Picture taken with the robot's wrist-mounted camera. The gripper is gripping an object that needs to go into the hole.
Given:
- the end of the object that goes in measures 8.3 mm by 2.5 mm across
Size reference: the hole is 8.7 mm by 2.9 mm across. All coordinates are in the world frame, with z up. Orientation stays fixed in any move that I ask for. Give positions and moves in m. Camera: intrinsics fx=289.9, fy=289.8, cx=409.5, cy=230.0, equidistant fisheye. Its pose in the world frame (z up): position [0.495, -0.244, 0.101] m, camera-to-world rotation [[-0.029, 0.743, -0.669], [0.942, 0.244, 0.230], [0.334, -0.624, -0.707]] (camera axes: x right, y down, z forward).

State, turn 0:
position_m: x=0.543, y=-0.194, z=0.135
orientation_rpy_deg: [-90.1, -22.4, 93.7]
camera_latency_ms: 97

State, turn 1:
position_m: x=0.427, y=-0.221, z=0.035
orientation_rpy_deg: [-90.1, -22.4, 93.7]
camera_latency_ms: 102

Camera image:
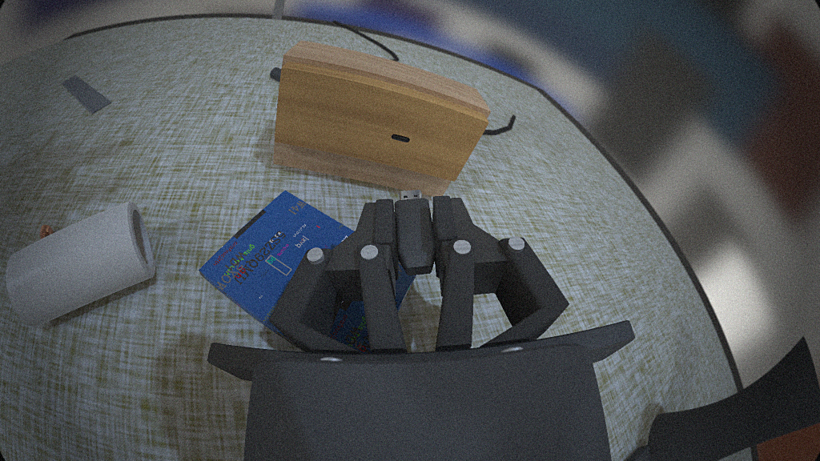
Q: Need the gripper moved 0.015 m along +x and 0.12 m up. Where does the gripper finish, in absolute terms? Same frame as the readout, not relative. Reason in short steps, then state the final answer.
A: Now at x=0.427, y=-0.221, z=0.035
Move by x=0.015, y=0.000, z=0.120
x: 0.427 + 0.015 = 0.442
y: -0.221 + 0.000 = -0.221
z: 0.035 + 0.120 = 0.155
=> x=0.442, y=-0.221, z=0.155
